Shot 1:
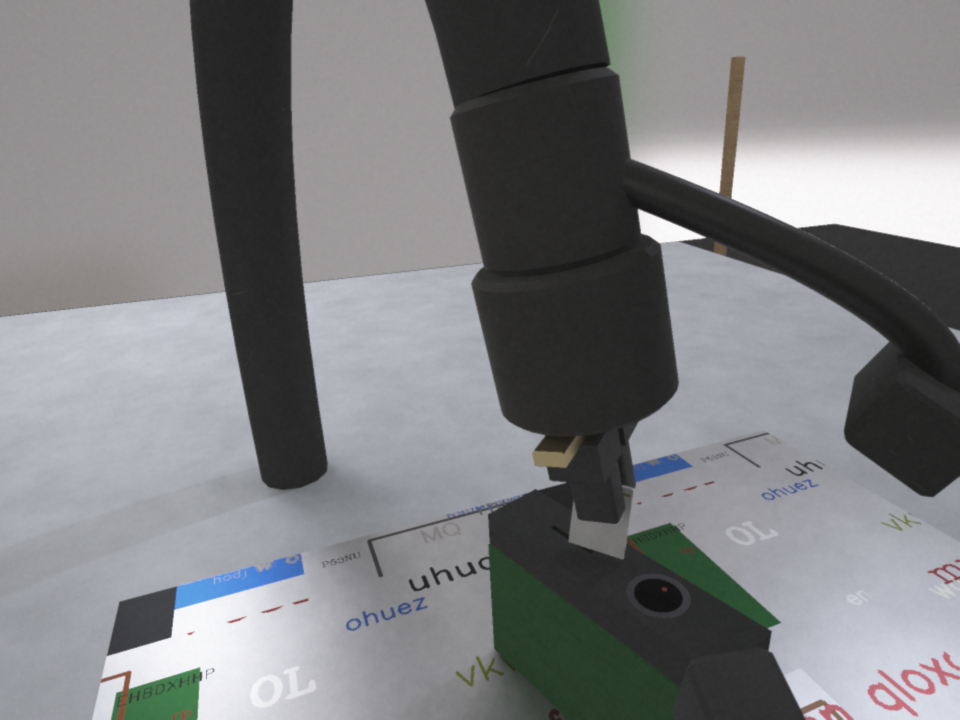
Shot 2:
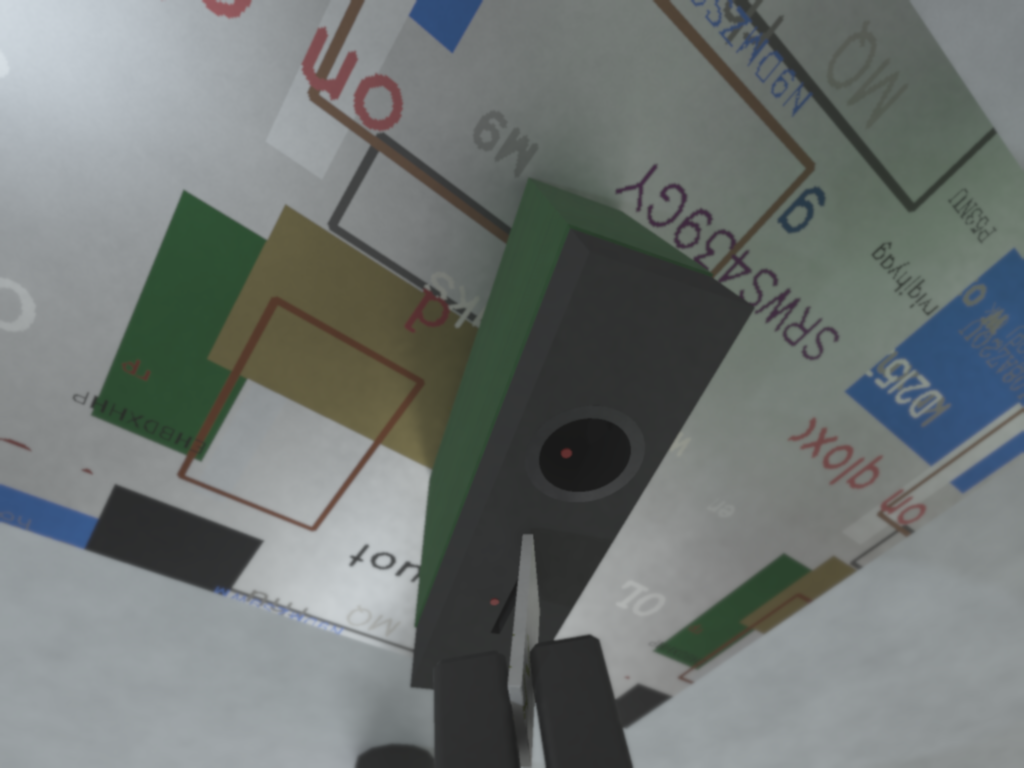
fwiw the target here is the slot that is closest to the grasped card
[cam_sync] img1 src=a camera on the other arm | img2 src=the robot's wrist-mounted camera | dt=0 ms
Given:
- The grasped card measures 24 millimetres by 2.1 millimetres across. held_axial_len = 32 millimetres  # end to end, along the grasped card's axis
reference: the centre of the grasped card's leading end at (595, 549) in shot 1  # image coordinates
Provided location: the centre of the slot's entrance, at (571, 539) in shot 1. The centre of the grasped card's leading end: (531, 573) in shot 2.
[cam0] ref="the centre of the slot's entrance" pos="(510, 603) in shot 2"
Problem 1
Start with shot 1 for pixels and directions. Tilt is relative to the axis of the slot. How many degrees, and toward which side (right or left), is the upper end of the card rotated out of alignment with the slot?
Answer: 5.8° to the right
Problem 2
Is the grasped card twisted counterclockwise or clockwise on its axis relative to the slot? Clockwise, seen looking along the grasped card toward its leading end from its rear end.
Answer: counterclockwise
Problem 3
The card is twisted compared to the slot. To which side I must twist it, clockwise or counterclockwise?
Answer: Clockwise
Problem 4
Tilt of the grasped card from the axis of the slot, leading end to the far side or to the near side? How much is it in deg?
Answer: near side, 8.3 degrees
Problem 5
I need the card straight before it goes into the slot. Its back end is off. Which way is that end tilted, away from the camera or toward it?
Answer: Away from the camera.
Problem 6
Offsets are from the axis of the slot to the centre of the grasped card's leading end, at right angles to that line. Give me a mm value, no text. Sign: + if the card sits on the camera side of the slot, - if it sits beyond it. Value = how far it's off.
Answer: 9.4
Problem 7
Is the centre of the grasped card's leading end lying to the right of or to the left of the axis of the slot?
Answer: right
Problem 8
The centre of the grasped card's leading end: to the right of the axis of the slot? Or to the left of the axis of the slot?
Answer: right
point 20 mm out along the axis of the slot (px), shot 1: (572, 501)
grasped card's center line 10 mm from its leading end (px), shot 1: (598, 528)
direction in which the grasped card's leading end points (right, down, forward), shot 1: [-0.07, 0.97, 0.25]
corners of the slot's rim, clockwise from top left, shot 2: (522, 568), (532, 570), (499, 634), (490, 633)
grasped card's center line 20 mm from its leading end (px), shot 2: (525, 660)
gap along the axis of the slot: 2.6 mm
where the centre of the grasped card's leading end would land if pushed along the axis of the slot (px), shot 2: (530, 564)
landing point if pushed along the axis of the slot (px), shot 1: (595, 554)
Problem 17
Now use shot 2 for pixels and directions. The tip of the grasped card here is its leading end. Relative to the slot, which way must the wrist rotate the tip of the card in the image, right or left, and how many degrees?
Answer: Left, 9.7 degrees
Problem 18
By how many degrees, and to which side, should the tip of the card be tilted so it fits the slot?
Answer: 9.7° to the left
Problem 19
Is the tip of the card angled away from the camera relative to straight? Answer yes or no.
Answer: yes
